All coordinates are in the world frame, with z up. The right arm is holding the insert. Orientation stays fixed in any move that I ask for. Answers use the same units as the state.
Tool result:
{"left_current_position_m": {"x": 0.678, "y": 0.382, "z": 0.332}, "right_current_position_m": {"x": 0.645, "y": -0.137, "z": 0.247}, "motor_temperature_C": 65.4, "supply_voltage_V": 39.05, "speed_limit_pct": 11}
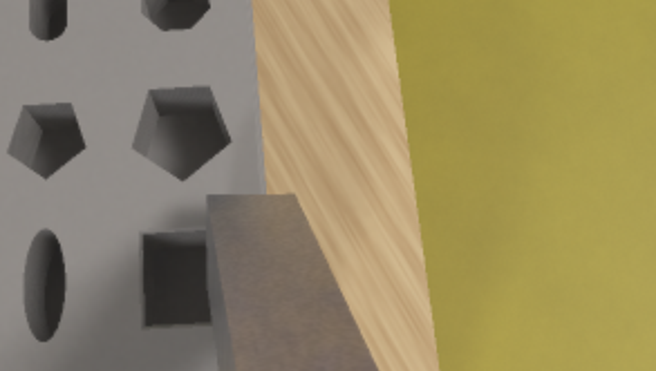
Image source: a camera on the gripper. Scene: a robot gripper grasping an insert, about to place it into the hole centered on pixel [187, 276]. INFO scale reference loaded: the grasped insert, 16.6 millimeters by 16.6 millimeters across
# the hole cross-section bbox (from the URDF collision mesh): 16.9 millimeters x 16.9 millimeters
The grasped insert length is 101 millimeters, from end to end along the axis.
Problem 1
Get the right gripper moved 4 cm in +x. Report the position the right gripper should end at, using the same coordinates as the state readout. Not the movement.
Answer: {"x": 0.685, "y": -0.137, "z": 0.247}
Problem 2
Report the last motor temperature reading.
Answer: 65.4 C
